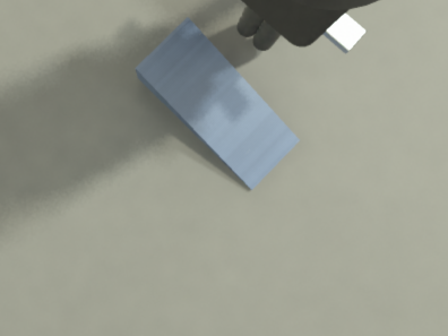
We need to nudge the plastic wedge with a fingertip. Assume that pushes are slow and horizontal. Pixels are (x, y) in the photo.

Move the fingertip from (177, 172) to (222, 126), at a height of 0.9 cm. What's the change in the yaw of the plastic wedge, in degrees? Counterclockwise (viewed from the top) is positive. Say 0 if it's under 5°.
23
